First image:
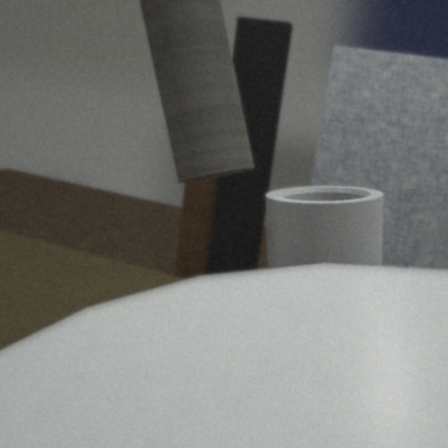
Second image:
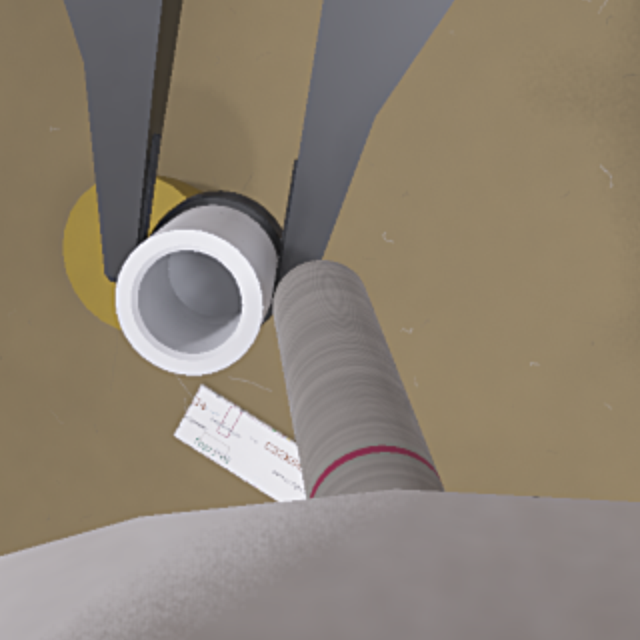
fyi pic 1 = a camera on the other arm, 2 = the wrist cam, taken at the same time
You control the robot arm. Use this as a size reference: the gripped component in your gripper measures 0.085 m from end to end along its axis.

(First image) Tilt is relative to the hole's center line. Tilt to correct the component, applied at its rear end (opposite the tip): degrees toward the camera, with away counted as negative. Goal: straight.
9°
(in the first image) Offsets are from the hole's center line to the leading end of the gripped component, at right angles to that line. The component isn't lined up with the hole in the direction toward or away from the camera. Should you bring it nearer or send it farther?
Farther
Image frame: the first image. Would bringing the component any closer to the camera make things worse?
Yes
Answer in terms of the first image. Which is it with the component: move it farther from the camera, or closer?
Move it farther from the camera, 2 mm.
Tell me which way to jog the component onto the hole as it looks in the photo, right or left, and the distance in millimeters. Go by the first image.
Right, 19 millimeters
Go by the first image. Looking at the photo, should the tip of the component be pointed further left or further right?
It should be pointed further left.
